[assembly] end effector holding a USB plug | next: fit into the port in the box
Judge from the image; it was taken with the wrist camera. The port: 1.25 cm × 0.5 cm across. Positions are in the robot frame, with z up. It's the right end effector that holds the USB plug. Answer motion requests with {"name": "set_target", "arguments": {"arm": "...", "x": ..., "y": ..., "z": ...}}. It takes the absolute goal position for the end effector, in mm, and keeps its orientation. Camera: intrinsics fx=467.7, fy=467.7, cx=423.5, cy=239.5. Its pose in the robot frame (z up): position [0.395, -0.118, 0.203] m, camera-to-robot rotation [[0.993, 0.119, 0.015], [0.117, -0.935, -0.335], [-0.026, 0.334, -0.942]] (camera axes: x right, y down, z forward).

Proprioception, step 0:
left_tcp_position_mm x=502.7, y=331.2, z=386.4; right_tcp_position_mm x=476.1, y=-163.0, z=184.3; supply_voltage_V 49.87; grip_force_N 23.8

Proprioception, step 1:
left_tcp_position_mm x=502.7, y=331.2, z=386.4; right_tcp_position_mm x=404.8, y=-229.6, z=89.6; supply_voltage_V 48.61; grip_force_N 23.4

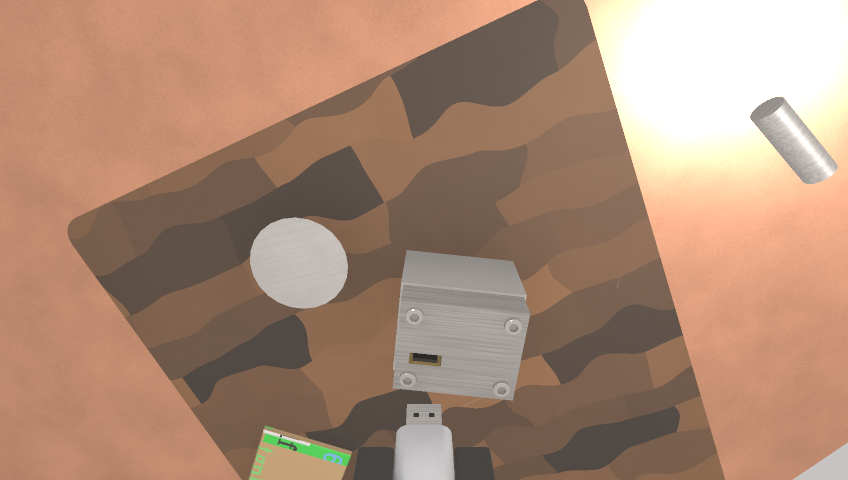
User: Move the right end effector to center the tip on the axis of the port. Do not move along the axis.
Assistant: {"name": "set_target", "arguments": {"arm": "right", "x": 403.9, "y": -221.4, "z": 89.6}}

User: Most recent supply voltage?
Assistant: 48.61 V

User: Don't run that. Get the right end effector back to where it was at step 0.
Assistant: {"name": "set_target", "arguments": {"arm": "right", "x": 476.1, "y": -163.0, "z": 184.3}}

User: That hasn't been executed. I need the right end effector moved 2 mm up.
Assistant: {"name": "set_target", "arguments": {"arm": "right", "x": 404.8, "y": -229.6, "z": 91.6}}
